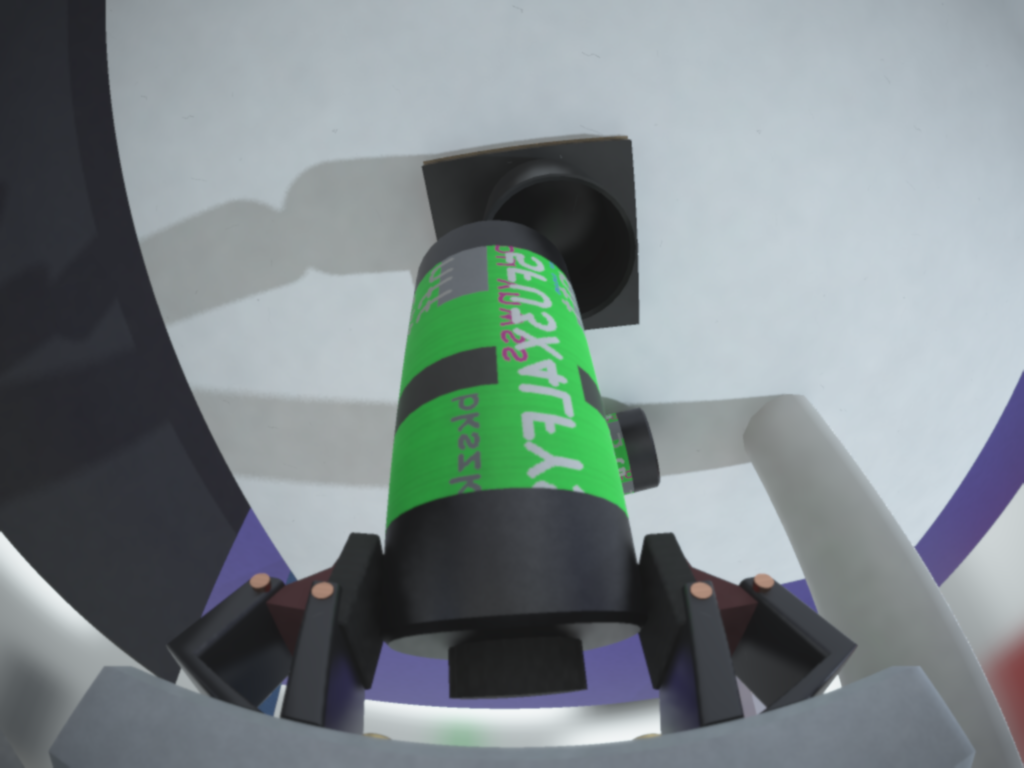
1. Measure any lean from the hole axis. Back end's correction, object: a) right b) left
b
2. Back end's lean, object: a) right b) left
a
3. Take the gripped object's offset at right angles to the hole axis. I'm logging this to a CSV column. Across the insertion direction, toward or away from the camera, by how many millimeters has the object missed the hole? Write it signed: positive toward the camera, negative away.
-6
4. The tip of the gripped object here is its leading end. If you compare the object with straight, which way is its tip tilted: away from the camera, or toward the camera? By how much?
Toward the camera, 15.2 degrees
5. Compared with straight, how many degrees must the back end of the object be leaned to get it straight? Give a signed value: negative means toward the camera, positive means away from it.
-15.2°
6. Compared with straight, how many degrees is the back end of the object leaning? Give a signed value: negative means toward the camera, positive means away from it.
+15.2°
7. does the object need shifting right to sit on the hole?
yes
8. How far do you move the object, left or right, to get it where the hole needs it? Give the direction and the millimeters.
29 mm right
